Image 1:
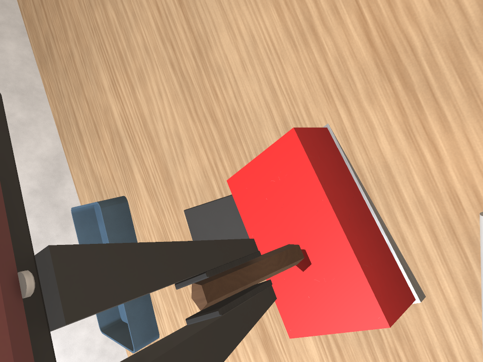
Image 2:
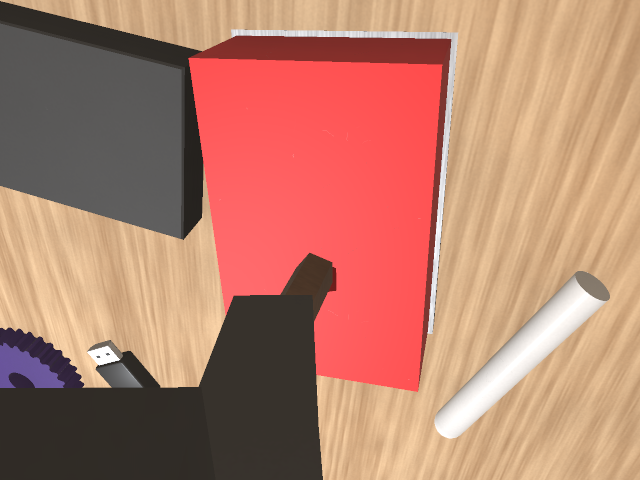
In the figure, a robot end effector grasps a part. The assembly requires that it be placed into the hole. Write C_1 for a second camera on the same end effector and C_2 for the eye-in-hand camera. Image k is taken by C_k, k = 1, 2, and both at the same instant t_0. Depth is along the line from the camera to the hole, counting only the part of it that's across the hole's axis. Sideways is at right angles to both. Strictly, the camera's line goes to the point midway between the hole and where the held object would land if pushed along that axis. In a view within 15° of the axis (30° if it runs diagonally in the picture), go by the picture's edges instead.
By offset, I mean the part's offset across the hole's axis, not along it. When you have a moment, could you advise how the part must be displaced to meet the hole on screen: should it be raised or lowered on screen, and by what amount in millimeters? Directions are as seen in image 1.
Lowered, 3.7 mm
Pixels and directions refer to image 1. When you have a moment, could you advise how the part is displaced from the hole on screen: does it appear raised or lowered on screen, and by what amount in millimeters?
Raised, 3.7 mm
